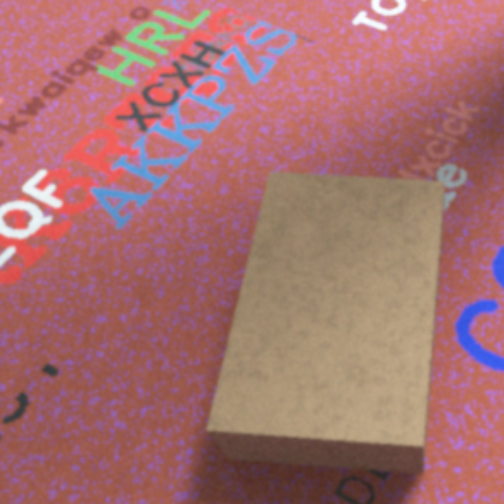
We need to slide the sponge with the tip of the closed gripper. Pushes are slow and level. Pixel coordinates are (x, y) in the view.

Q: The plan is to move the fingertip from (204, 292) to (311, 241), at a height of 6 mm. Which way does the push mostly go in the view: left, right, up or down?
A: right

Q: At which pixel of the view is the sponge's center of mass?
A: (342, 313)

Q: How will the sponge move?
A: It slides, and turns clockwise by about 25° (seen from above).
